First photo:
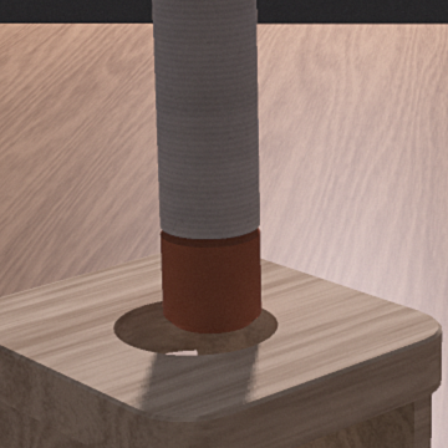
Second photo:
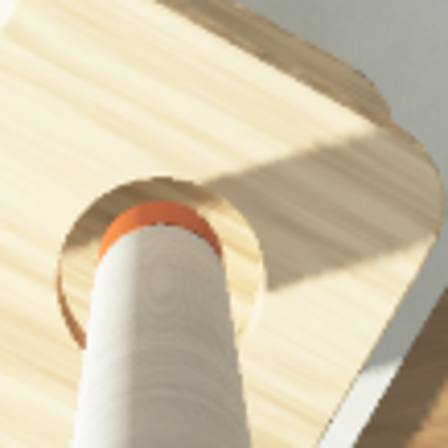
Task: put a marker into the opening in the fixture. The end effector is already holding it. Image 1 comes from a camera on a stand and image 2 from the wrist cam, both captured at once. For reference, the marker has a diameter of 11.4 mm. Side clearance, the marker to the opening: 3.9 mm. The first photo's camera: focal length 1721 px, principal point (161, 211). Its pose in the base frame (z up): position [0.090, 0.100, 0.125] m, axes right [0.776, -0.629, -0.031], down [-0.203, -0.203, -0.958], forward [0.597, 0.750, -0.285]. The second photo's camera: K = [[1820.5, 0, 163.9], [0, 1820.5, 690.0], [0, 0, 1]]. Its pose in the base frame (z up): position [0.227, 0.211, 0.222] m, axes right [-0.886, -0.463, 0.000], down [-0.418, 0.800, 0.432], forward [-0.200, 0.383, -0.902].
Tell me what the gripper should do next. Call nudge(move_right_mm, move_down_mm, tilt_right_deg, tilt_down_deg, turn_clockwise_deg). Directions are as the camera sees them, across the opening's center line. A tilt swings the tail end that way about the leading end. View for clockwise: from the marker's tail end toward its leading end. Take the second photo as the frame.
nudge(0.0, 2.2, 0, 0, 0)
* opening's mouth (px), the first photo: (195, 325)
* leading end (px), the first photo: (212, 319)
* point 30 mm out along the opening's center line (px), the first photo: (188, 72)
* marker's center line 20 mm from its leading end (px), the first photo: (208, 152)
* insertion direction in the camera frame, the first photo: [0.03, 0.96, 0.29]
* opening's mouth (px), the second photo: (160, 284)
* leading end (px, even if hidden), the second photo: (160, 262)
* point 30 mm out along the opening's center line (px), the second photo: (159, 373)
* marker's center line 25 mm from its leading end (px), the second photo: (161, 333)
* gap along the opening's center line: 1.0 mm
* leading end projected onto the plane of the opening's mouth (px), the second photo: (160, 260)
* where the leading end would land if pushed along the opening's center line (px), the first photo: (212, 327)

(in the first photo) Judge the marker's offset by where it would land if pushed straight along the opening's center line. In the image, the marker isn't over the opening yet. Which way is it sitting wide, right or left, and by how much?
Right, 2.0 mm

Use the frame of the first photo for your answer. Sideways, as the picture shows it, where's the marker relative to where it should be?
Too far right
